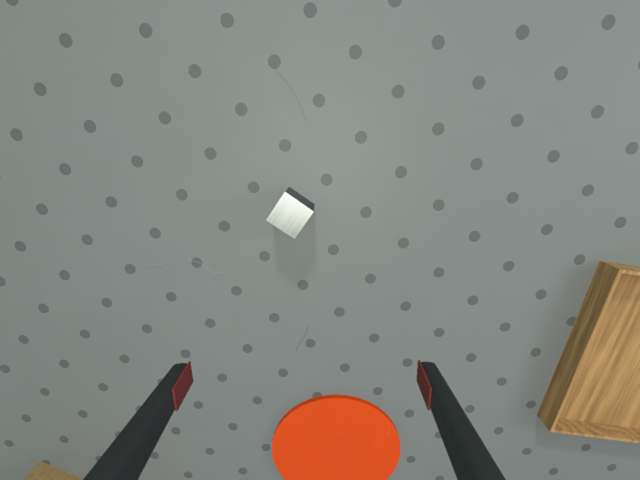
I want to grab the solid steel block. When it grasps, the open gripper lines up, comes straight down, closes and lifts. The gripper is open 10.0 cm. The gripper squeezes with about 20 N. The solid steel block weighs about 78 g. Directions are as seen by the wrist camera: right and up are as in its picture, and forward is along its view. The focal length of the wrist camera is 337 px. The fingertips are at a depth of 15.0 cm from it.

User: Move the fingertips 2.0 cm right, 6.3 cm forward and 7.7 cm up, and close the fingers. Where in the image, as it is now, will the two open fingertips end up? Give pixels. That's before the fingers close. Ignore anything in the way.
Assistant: (261, 211) and (419, 209)

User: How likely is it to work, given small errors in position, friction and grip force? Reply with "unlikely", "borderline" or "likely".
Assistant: likely
